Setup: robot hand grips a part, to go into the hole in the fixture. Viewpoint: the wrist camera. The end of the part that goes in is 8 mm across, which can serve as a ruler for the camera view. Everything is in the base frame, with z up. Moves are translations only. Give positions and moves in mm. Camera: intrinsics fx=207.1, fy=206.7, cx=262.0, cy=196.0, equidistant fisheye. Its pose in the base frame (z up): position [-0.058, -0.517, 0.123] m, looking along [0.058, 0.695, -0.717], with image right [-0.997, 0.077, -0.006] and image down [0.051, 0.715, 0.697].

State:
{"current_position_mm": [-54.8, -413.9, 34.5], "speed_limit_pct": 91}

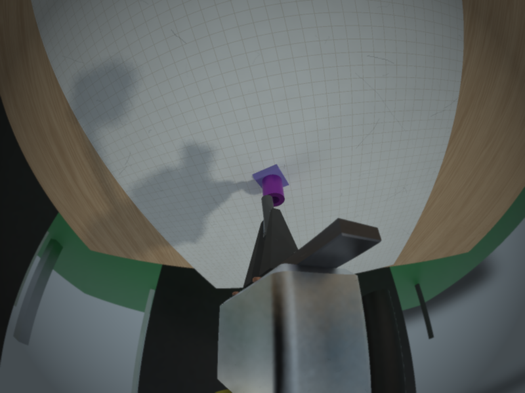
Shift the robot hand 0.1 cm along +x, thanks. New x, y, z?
[-53.8, -413.9, 34.5]
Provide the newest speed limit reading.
91%
